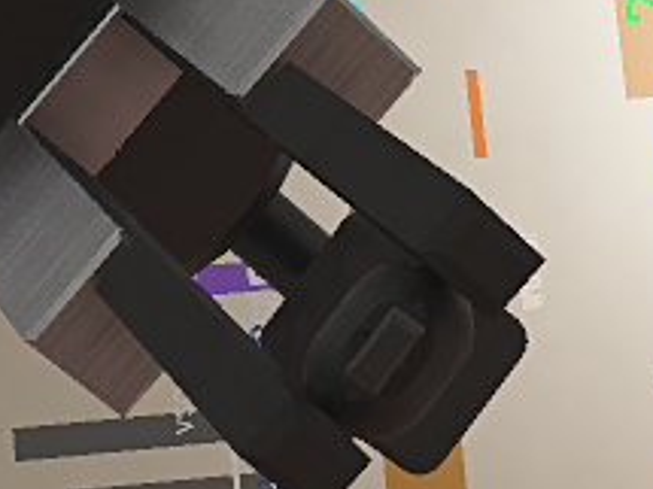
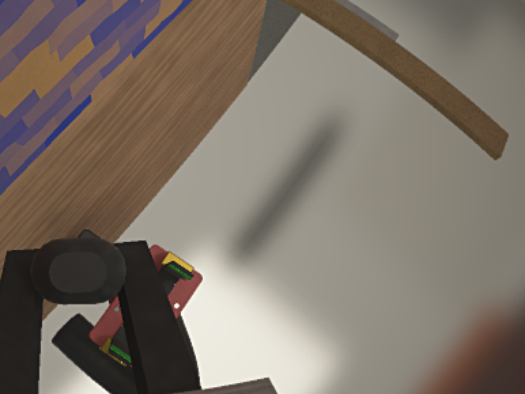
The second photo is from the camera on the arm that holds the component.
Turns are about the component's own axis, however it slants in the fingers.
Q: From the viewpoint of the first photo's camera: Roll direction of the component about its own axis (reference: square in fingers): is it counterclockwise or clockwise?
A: counterclockwise

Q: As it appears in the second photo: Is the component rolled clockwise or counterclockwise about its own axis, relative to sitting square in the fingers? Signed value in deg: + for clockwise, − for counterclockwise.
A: 3.6

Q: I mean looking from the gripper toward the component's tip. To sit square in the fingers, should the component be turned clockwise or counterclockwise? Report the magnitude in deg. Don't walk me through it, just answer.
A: counterclockwise, 3.6°

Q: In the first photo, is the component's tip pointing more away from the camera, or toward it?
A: toward
